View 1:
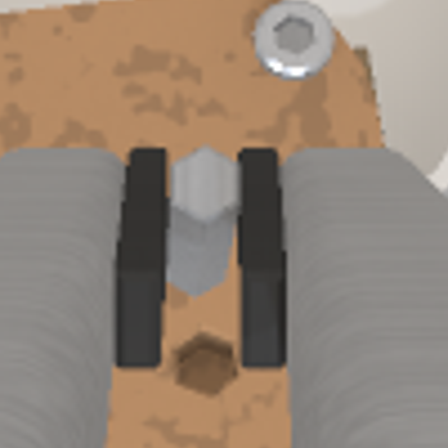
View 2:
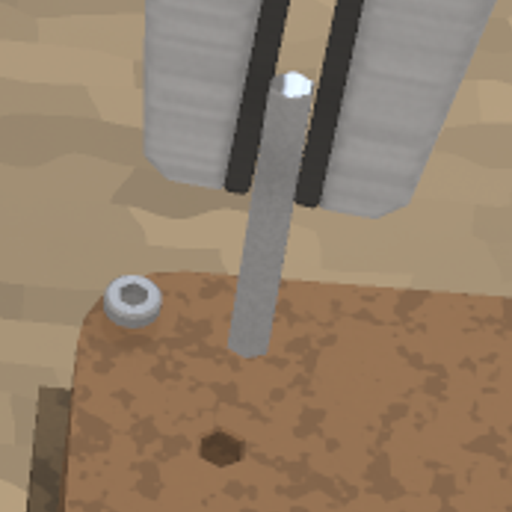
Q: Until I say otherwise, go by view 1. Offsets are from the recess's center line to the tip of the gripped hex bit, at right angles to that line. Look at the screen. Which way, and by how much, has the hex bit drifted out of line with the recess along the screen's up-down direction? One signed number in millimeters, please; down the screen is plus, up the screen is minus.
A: -2 mm
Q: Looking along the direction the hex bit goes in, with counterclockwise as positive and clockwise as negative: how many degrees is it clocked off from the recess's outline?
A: -8°
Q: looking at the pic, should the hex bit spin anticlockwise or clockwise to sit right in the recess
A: anticlockwise
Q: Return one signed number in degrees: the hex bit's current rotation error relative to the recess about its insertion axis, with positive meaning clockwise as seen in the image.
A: 8
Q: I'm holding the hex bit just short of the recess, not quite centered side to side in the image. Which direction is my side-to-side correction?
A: Rightward.
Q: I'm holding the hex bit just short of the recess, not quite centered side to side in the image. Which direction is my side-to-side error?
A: Leftward.
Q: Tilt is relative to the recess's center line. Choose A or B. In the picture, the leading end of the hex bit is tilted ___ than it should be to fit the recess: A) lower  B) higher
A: B
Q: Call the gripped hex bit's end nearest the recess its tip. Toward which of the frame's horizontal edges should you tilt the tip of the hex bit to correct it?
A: Toward the bottom edge
